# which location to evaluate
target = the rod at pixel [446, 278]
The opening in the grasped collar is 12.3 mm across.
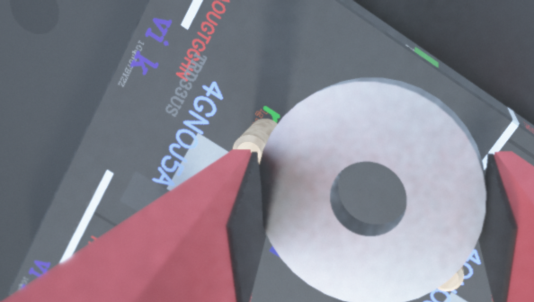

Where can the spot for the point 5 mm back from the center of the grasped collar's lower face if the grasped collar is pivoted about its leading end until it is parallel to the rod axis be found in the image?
(371, 200)
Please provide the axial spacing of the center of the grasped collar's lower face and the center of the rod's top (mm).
16.6 mm
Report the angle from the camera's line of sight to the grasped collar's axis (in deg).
19°
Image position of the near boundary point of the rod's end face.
(447, 268)
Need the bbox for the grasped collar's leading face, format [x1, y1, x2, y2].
[269, 77, 486, 290]
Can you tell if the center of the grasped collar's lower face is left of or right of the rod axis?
left
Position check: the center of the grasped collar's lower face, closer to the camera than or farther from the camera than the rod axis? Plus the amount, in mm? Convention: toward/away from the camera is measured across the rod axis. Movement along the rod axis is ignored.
closer, 24.4 mm
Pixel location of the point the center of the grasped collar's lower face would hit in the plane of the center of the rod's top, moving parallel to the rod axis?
(381, 159)
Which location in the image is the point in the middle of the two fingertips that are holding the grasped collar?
(372, 196)
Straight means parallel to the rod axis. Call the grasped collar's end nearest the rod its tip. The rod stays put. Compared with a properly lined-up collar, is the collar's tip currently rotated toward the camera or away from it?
The tip is rotated 4° away from the camera.
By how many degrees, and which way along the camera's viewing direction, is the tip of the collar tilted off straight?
4° away from the camera
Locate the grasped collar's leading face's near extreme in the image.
(379, 77)
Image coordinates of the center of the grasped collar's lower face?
(374, 189)
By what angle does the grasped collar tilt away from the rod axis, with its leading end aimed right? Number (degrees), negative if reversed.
5
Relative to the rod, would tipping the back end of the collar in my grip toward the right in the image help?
Yes
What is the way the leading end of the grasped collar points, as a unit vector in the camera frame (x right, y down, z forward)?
[0.16, -0.31, 0.94]
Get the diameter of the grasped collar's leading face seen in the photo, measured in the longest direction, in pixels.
220 px
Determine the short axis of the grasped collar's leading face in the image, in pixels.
208 px
